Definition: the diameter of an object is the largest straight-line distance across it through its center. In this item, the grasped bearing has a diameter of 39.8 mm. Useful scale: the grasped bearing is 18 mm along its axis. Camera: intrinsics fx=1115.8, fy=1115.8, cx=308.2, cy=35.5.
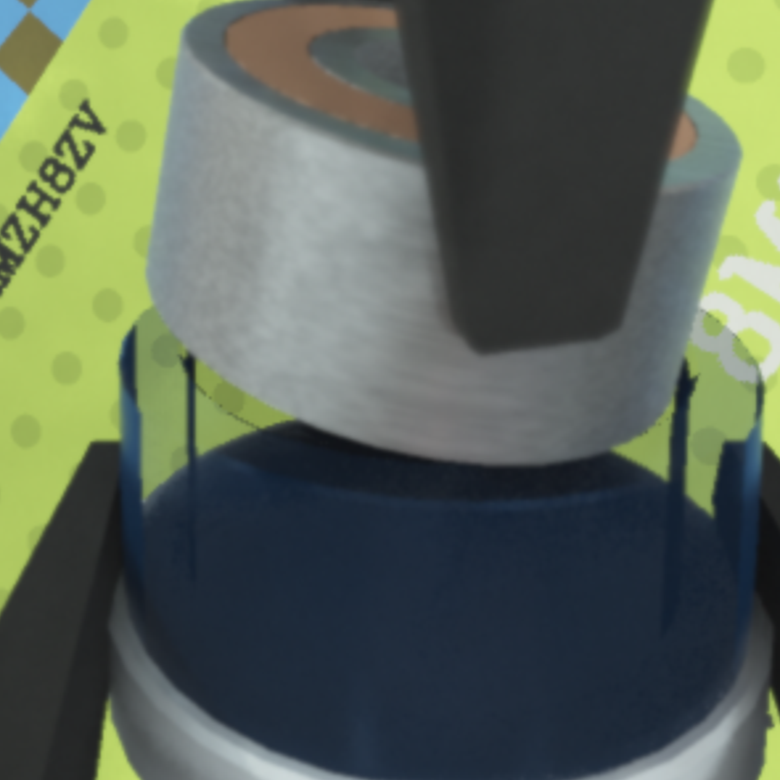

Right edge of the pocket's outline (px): (683, 346)
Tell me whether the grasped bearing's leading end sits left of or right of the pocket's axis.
Left
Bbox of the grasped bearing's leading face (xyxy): [145, 184, 674, 463]
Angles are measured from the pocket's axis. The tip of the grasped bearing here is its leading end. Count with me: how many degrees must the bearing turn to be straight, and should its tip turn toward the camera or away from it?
6 degrees, toward the camera.
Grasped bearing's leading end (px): (408, 294)
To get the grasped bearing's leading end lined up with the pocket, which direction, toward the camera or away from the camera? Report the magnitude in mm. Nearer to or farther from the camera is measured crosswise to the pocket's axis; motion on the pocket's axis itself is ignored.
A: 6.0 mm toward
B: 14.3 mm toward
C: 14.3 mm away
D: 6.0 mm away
D
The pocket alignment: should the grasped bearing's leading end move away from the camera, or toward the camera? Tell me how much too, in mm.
Away, 6.0 mm
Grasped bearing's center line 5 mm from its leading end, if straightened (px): (408, 230)
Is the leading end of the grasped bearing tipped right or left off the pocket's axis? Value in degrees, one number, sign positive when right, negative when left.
-11
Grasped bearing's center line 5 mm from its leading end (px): (421, 234)
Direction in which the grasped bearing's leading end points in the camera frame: [-0.17, 0.95, 0.26]
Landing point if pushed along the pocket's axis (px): (407, 365)
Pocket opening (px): (431, 335)
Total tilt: 12 degrees
